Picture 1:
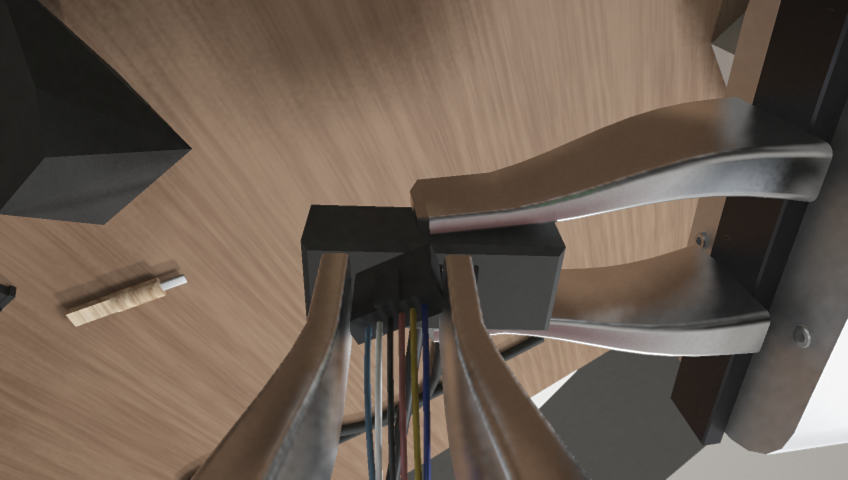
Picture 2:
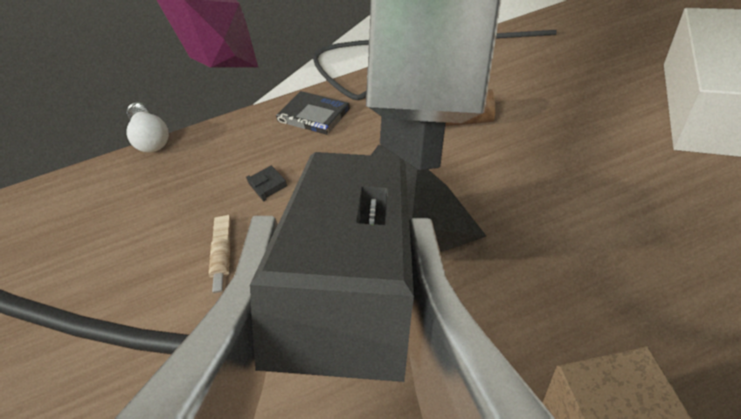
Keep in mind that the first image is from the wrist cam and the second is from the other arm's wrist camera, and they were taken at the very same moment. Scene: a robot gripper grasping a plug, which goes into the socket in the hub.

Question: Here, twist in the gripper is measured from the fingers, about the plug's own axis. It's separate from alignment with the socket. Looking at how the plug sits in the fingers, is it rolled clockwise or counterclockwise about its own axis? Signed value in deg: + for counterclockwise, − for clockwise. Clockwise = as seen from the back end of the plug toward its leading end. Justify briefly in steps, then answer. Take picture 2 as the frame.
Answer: Across its leading end, its midline runs from [397, 157] to [418, 154]
Square in the fingers, that would run from [395, 155] to [420, 156]
So it's rolled about 28° counterclockwise
=> 28
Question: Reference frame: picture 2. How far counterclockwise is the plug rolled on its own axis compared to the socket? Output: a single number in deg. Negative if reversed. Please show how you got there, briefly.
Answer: Across its leading end, its midline runs from [397, 157] to [418, 154]
Matched to the socket, that would run from [395, 155] to [420, 156]
So it's rolled about 28° counterclockwise
=> 28
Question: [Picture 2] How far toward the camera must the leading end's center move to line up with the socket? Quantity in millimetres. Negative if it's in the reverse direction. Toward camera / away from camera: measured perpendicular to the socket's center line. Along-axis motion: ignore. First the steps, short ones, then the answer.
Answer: Picture 2: leading end at [408, 155], socket at [372, 204]
Picture 1: leading end at [396, 266], socket at [439, 274]
Let g be the gap along the axis, d the offset away from picture 2's camera, and s the offset to the right in picture 2
s ≈ 5.6 mm
In picture 2 it looks 9.1 mm out along the axis: 0.91 g + 0.42 d - 0.02 s = 9.1
In picture 1 it looks -7.5 mm across the axis (right is positive): -0.99 d + 0.16 s = -7.5
Solving: g = 6.2 mm, d = 8.5 mm
=> 8.5
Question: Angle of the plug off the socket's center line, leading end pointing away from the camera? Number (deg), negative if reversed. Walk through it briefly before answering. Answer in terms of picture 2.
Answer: If it were straight, the plug would be seen about 71° from end-on
It's seen about 71° from end-on
Its back end leans 71 - 71 = 0°
=> 0
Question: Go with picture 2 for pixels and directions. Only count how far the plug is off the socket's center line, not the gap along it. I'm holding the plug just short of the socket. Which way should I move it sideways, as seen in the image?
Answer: Left.
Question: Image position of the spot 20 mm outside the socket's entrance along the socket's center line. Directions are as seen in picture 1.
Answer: [445, 343]
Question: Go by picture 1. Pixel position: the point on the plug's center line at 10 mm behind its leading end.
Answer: [396, 300]
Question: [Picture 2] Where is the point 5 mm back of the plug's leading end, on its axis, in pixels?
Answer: [410, 129]
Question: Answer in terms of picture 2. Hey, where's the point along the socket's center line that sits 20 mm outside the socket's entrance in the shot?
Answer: [379, 86]
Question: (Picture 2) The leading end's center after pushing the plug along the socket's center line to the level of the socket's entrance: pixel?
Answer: [405, 187]
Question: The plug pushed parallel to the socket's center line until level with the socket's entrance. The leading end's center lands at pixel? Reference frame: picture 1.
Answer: [397, 248]
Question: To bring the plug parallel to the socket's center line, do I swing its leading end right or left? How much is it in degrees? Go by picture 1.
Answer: 0°
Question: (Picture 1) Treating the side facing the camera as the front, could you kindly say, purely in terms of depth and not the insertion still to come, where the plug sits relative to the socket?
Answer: In front of it
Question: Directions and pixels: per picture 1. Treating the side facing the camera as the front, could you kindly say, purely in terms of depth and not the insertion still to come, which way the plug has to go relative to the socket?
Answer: Toward the back
